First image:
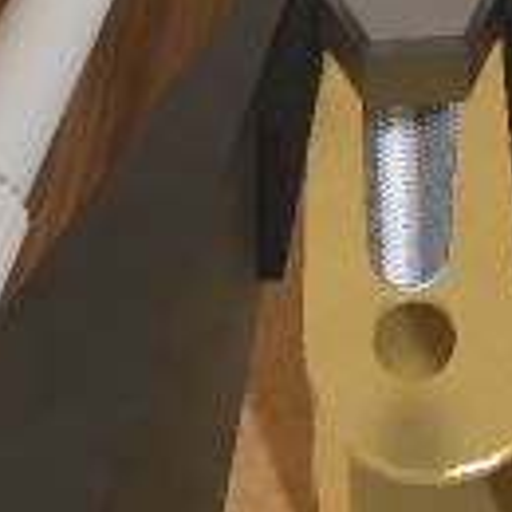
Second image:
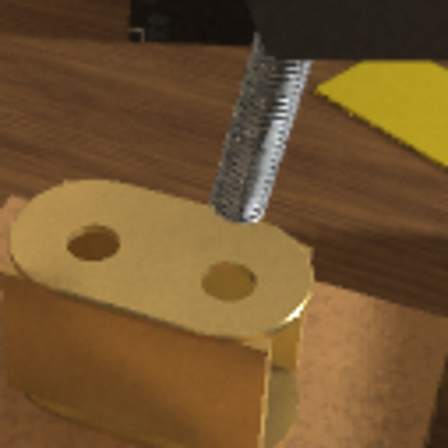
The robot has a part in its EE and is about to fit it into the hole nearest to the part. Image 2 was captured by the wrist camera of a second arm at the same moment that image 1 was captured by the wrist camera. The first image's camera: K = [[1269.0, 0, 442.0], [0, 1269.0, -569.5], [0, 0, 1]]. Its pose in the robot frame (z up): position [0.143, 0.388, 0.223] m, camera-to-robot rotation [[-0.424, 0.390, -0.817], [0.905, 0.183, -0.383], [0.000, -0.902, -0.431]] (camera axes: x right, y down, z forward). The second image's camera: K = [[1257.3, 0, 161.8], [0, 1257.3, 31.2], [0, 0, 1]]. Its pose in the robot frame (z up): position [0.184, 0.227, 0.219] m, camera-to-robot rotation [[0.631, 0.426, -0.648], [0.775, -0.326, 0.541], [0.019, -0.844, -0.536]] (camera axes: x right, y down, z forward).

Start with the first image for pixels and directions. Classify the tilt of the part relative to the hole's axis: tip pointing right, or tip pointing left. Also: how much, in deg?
left, 1°
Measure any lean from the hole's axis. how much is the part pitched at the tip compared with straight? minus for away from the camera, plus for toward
-10°
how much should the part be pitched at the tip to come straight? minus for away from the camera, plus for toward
+10°
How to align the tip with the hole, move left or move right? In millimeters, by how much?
right, 0.4 mm
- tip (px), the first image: [409, 246]
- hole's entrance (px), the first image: [414, 334]
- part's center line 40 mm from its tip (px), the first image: [411, 63]
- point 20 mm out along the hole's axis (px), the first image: [412, 231]
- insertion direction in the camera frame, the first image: [0.00, 0.90, 0.43]
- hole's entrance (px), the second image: [228, 281]
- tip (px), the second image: [236, 206]
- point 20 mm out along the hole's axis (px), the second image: [233, 196]
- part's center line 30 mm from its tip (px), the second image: [276, 72]
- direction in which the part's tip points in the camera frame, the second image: [-0.18, 0.80, 0.57]
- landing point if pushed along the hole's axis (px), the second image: [231, 283]
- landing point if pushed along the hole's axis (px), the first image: [410, 341]
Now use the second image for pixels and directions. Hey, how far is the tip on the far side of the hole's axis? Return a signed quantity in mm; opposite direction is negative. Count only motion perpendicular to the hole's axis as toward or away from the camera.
-0.6
